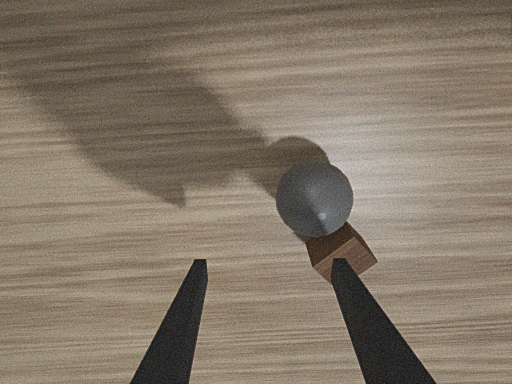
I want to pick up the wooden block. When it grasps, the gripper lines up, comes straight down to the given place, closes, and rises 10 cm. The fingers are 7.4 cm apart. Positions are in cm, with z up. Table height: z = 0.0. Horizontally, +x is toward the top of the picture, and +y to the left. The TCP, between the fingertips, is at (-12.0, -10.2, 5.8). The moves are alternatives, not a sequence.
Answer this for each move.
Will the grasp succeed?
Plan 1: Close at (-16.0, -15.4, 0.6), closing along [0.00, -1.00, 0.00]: No
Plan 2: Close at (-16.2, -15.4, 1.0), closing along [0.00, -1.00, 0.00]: No
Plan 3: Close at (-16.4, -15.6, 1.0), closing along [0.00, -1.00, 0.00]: No
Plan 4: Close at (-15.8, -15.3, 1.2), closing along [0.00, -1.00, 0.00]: No
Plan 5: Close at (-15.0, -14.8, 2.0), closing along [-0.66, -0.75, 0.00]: Yes
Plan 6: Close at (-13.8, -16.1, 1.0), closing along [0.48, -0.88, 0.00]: Yes
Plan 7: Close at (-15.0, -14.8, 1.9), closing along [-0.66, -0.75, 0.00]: Yes
